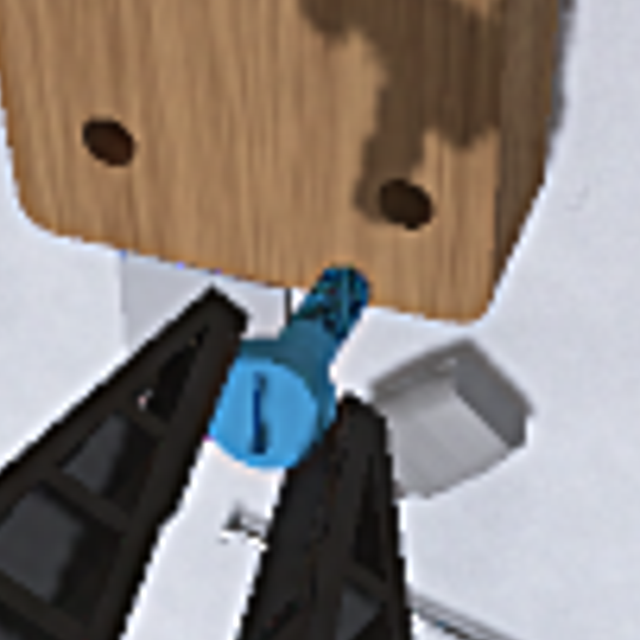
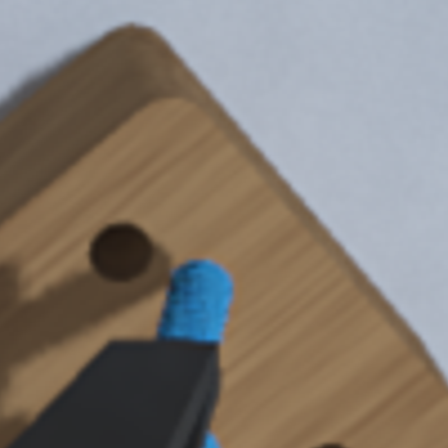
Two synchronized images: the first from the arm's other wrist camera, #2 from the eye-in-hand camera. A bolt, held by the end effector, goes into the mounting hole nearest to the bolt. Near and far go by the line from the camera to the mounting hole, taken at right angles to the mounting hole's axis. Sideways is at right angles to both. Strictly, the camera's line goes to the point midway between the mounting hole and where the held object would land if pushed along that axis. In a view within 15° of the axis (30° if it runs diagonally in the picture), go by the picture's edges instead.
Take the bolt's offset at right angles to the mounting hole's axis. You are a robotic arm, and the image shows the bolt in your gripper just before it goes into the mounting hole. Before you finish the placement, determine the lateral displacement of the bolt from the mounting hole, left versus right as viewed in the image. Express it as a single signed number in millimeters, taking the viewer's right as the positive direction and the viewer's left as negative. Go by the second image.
+6 mm
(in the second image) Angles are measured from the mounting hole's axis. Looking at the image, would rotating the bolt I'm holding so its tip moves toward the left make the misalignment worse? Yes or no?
No
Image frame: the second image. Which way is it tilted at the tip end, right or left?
right
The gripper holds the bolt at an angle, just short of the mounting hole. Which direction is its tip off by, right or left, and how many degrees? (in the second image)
Right, 20 degrees
